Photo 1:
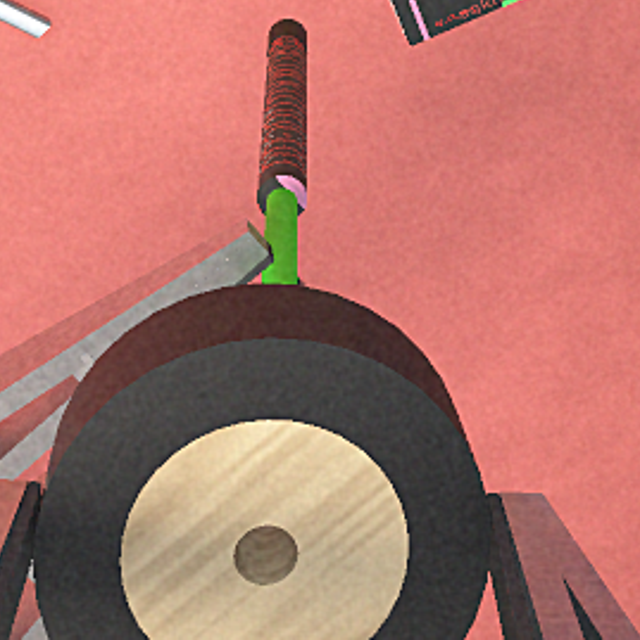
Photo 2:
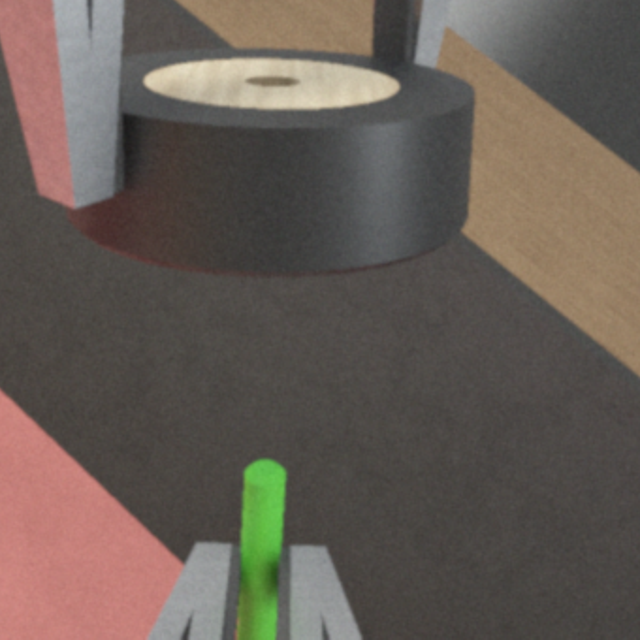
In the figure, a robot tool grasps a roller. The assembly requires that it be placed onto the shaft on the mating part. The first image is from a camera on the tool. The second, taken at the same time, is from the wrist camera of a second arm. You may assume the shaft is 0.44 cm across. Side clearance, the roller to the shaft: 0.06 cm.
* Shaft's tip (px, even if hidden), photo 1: (277, 322)
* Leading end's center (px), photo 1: (259, 477)
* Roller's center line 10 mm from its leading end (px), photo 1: (264, 534)
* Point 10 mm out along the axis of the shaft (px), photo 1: (276, 366)
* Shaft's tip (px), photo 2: (265, 467)
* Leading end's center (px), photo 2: (269, 209)
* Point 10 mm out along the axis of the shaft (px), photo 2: (269, 388)
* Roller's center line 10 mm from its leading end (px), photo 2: (272, 113)
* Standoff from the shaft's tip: 31 mm
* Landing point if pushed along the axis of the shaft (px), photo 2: (255, 471)
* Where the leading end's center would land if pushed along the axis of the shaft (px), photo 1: (267, 319)

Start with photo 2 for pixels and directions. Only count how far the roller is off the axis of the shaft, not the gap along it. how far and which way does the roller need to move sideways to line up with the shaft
1 mm right

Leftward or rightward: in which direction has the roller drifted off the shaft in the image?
Leftward

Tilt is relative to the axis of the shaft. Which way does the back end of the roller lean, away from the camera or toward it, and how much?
Away from the camera, 6.4 degrees.

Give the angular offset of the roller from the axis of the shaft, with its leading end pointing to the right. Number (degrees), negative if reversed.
1.5

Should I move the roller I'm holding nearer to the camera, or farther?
I should move it farther.

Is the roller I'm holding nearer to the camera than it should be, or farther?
It's nearer than it should be.

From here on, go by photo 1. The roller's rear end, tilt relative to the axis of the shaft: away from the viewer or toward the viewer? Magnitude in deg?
Toward, 5.4 degrees
